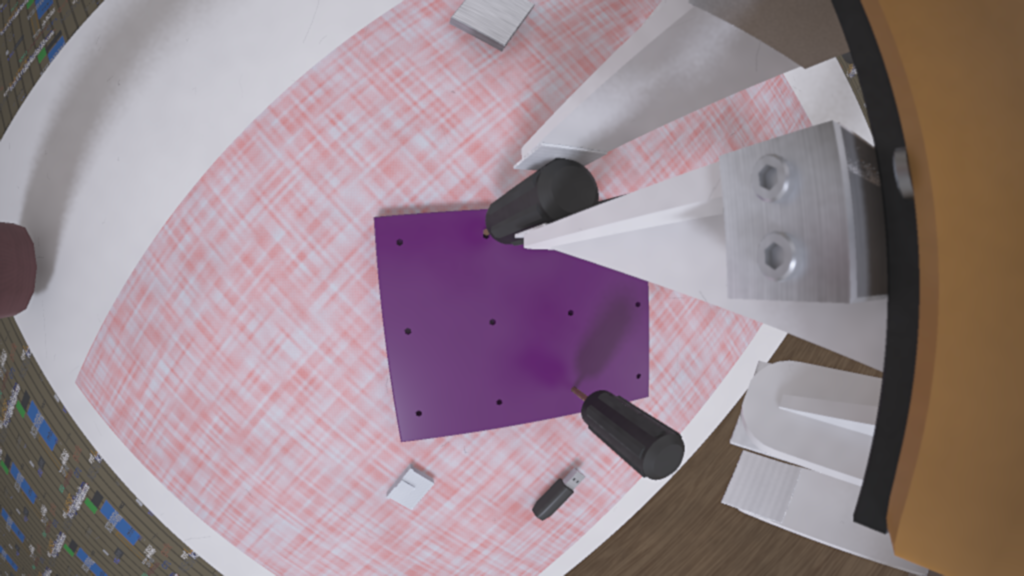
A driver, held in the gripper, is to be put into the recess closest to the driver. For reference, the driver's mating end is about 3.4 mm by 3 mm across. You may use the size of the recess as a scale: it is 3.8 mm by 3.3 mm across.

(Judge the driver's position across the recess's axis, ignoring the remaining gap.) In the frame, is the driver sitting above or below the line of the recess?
Above

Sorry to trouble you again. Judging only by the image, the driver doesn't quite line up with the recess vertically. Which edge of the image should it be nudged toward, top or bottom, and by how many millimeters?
Bottom, 1.8 mm

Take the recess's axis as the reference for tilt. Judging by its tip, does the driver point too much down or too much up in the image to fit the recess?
down

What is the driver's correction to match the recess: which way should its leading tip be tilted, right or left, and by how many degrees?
Right, 3.6 degrees

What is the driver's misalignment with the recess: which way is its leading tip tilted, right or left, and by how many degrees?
Left, 3.6 degrees
